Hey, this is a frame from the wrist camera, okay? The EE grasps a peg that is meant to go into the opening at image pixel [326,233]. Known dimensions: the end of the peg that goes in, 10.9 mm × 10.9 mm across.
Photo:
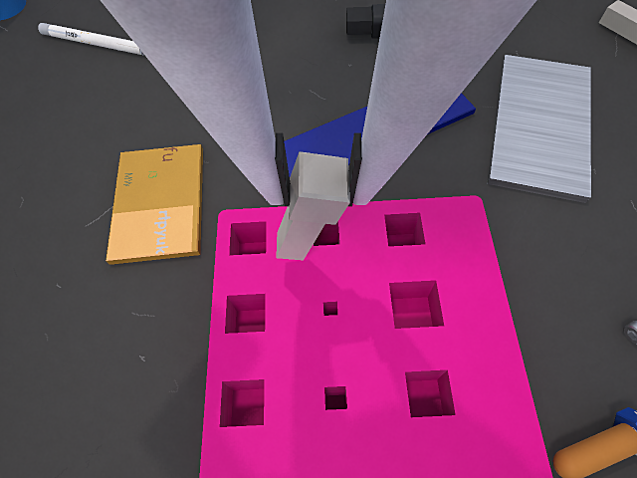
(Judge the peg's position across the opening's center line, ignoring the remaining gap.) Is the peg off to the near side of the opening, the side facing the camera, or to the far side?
near
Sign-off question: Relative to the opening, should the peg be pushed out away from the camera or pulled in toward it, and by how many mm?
Out away from the camera, 12 mm
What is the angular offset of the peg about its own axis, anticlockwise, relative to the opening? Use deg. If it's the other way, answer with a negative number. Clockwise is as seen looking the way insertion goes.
-2
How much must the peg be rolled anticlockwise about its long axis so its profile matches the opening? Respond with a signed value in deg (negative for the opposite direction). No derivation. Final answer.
2
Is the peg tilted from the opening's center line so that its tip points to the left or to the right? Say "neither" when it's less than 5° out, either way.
left
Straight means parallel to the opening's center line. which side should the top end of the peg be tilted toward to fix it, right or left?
left
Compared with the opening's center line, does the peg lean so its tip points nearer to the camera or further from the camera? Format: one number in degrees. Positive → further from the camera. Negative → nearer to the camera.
6
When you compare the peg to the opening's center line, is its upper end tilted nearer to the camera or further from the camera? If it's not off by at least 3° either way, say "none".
nearer
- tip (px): (290, 246)
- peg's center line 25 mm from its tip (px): (303, 219)
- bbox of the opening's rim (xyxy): [312, 221, 339, 245]
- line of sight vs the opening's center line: 29°
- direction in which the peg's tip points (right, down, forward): [-0.24, 0.39, 0.89]
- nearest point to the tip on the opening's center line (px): (325, 217)
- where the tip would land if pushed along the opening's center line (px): (293, 261)
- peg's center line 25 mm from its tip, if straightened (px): (283, 214)
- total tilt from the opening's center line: 17°
